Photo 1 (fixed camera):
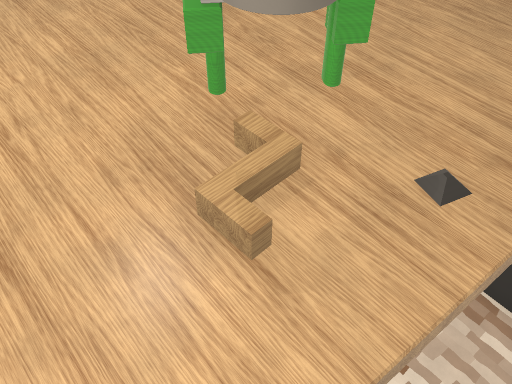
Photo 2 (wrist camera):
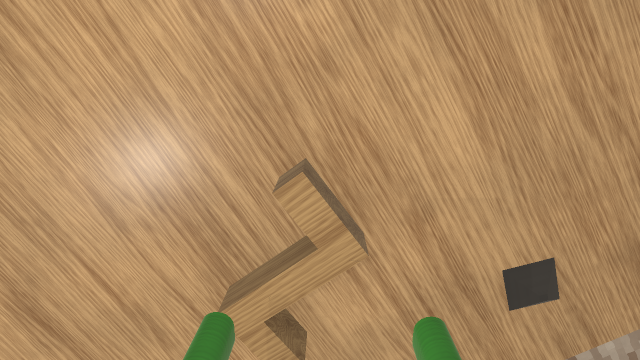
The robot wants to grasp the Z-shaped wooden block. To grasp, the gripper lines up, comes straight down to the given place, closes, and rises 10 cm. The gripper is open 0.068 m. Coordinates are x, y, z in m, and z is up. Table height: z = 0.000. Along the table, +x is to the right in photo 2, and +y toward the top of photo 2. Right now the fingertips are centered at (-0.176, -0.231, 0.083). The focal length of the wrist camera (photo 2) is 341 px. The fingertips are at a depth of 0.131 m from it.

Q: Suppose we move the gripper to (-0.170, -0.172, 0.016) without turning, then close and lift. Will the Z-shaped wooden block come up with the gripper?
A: No.
